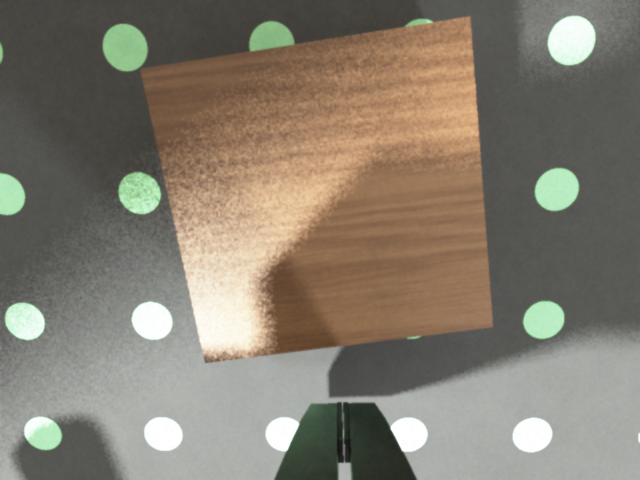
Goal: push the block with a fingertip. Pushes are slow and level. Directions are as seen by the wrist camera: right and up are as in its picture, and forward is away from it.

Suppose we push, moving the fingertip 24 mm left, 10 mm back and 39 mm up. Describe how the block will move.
It slides, and turns clockwise by about 20° (seen from above).
